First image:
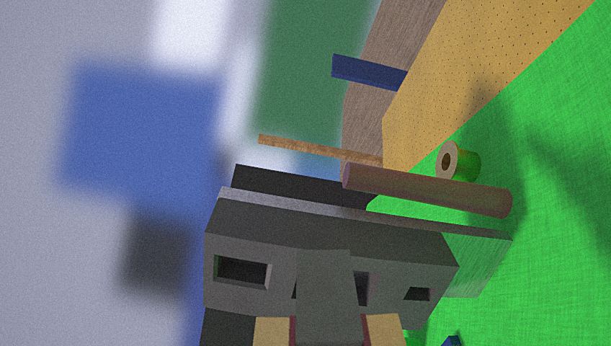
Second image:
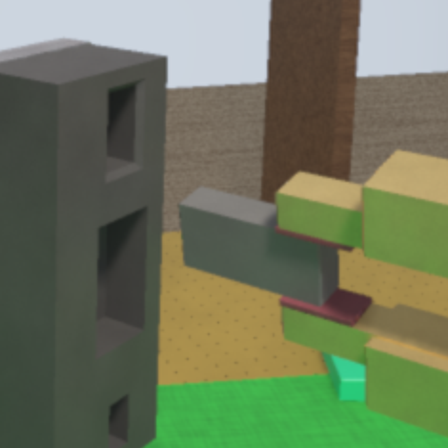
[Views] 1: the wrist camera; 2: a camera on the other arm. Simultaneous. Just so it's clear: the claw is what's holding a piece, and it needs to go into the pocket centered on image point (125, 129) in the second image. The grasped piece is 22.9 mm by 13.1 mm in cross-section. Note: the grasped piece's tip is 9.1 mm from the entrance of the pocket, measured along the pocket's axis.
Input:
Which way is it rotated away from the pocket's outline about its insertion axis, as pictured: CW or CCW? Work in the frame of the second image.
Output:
CCW
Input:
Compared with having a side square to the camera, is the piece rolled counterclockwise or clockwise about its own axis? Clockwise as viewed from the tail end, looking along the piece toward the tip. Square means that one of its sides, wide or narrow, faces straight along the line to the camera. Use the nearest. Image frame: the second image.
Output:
counterclockwise
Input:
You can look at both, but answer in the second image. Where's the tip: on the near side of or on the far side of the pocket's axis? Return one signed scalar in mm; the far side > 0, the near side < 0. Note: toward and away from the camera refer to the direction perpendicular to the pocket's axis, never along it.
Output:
36.5
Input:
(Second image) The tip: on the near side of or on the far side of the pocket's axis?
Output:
far side
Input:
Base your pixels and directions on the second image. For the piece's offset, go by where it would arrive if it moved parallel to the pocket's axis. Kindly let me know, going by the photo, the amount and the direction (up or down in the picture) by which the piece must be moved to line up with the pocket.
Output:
Up, 24.4 mm
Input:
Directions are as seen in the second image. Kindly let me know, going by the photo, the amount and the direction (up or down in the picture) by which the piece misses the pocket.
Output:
Down, 24.4 mm
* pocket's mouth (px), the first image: [241, 273]
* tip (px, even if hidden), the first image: [322, 259]
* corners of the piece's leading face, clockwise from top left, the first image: [298, 250], [347, 249], [345, 268], [299, 269]
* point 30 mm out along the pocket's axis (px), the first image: [232, 318]
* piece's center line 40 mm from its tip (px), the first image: [327, 331]
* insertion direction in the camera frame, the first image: [-0.01, -0.45, 0.89]
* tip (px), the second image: [190, 225]
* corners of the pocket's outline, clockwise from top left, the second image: [111, 94], [141, 85], [139, 163], [110, 175]
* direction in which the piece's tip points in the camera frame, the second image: [-0.79, -0.12, 0.60]
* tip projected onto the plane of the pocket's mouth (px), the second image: [167, 219]
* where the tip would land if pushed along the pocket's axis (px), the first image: [321, 247]
